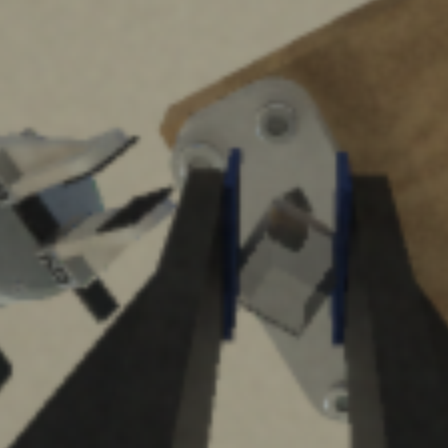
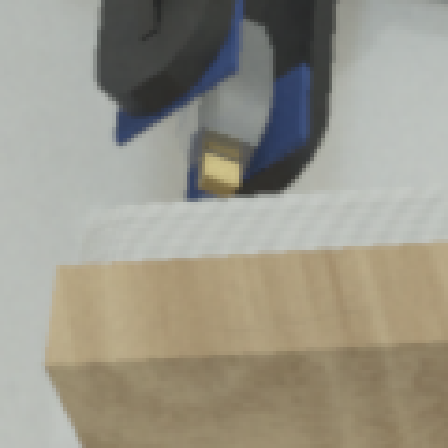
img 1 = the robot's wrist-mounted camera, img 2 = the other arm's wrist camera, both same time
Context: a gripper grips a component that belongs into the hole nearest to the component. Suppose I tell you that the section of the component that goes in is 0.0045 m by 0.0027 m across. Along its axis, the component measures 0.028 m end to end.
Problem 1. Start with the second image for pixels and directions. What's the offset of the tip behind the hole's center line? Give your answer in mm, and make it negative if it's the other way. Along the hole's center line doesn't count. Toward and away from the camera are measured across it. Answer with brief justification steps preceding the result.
The second image: tip at (217, 187), hole at (257, 295)
The first image: tip at (288, 213), hole at (298, 204)
Let g be the gap along the axis, d the offset away from the second image's camera, and s the offset to the right in the second image
s ≈ -5.7 mm
In the second image it looks 12.9 mm out along the axis: 0.74 g - 0.67 d - 0.01 s = 12.9
In the first image it looks -1.3 mm across the axis (right is positive): 0.74 d + 0.67 s = -1.3
Solving: g = 20.4 mm, d = 3.4 mm
=> 3.4
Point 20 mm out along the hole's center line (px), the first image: (297, 254)
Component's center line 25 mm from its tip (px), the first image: (286, 290)
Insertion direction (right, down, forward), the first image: [0.02, -0.32, 0.95]
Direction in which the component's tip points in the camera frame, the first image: [0.02, -0.32, 0.95]
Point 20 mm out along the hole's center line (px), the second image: (263, 174)
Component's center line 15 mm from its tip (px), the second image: (224, 104)
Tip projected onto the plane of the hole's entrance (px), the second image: (208, 309)
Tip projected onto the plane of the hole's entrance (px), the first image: (289, 165)
